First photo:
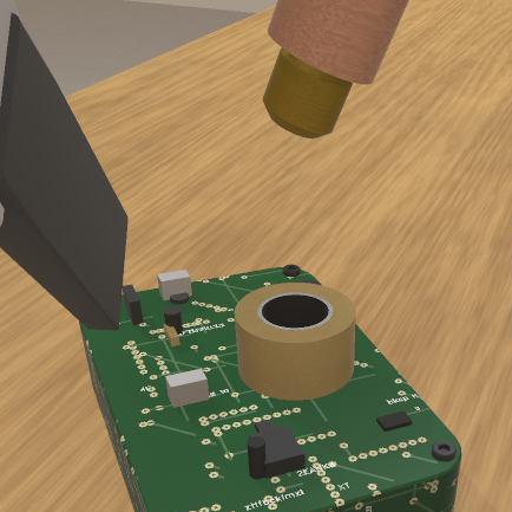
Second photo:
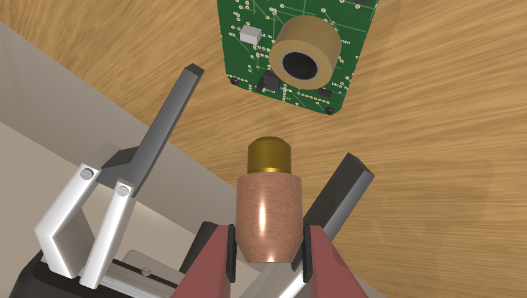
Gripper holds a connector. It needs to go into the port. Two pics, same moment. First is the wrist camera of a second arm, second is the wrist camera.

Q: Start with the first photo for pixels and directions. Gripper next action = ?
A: Swing the connector's tail end 23° left, pivoting on its tip. Move the connector 3.2 mm closer to the camera. Then guide it straight in.
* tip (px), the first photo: (294, 124)
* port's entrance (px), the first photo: (295, 310)
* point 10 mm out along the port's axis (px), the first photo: (294, 270)
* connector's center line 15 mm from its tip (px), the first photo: (323, 49)
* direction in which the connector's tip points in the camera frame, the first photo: [-0.41, 0.72, 0.57]
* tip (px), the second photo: (269, 141)
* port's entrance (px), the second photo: (299, 66)
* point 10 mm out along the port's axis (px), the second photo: (291, 83)
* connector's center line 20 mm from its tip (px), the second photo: (269, 198)
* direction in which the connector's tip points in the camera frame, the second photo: [0.00, -0.94, 0.35]
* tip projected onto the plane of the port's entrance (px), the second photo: (304, 62)
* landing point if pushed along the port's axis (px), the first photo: (297, 304)

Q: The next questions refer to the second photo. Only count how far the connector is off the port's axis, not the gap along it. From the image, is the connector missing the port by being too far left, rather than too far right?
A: No

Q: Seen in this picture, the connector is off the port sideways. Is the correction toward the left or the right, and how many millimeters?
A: Toward the left, 1.0 mm
